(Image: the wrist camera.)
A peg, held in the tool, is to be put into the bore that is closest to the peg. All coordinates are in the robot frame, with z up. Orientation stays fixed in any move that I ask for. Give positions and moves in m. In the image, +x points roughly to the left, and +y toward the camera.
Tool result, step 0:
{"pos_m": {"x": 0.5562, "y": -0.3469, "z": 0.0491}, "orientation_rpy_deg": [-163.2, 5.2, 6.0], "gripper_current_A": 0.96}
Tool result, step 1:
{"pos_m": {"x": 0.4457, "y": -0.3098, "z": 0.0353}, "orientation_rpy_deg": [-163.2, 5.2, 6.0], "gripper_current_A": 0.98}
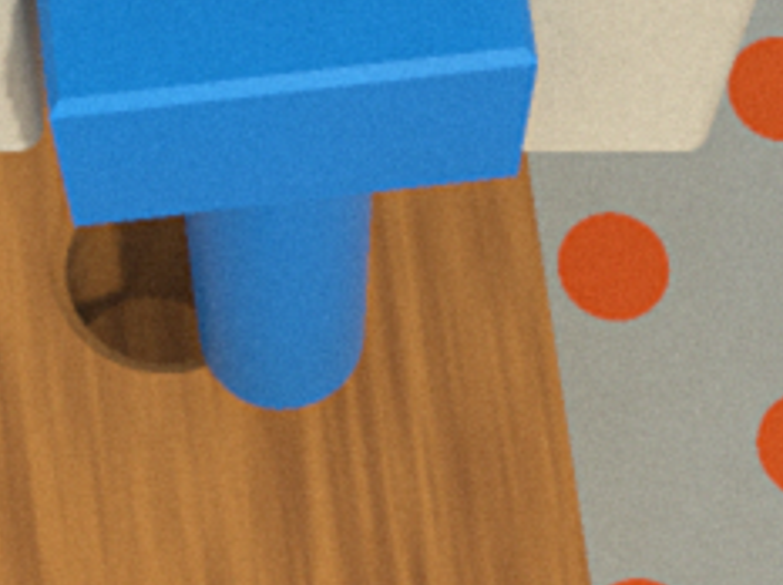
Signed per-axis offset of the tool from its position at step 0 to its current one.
{"x": -0.1105, "y": 0.0371, "z": -0.0138}
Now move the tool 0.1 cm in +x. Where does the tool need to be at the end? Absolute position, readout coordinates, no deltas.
{"x": 0.4467, "y": -0.3098, "z": 0.0353}
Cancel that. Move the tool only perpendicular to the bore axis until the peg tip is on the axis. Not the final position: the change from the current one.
{"x": 0.0078, "y": -0.0045, "z": 0.0000}
